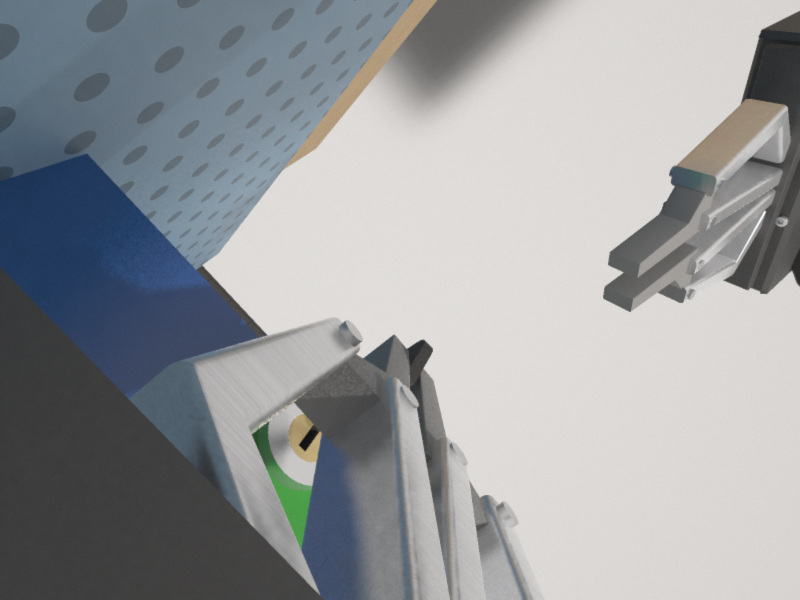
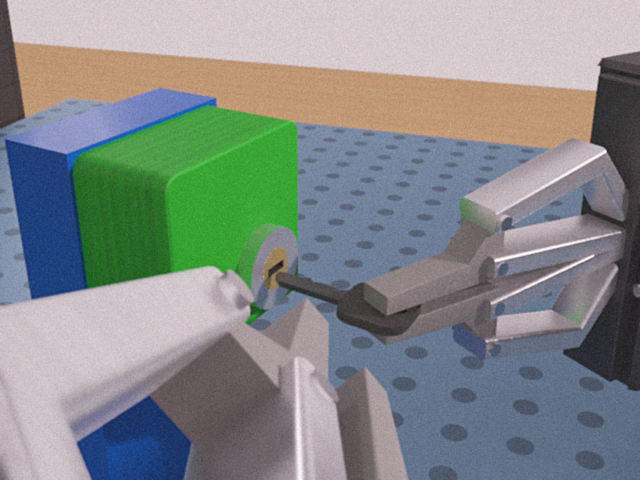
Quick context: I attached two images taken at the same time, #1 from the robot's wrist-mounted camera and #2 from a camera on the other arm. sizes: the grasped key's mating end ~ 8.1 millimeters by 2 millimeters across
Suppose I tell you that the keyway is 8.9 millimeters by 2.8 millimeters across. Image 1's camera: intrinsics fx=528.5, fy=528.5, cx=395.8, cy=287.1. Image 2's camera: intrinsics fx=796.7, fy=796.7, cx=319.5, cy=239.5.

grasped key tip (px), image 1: (317, 426)
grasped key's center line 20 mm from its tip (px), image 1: (357, 401)
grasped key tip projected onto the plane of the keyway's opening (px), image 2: (270, 273)

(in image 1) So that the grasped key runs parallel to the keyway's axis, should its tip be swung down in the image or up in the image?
up

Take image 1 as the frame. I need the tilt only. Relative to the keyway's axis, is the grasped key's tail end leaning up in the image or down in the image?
up
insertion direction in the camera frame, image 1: [-0.66, 0.47, 0.59]
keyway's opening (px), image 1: (309, 437)
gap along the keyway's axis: 2.5 mm
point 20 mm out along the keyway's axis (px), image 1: (352, 414)

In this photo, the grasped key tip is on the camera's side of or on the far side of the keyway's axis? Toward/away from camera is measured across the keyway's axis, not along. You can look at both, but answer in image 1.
far side

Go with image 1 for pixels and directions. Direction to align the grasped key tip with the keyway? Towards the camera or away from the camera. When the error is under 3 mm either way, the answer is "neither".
neither
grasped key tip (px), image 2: (277, 275)
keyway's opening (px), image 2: (275, 268)

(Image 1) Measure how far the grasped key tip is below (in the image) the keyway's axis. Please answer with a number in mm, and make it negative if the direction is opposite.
-1.6

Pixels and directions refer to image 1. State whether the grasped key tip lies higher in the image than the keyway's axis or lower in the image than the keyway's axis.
higher

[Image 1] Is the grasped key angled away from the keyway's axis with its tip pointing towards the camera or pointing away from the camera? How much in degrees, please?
2.7° away

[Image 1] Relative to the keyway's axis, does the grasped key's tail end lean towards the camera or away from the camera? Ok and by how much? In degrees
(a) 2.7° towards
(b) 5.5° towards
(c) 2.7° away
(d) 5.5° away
a
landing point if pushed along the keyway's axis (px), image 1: (312, 429)
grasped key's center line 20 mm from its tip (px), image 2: (334, 293)

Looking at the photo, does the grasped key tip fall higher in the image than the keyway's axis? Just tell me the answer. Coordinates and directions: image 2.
no

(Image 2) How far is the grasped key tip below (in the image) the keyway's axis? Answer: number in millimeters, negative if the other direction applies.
2.0
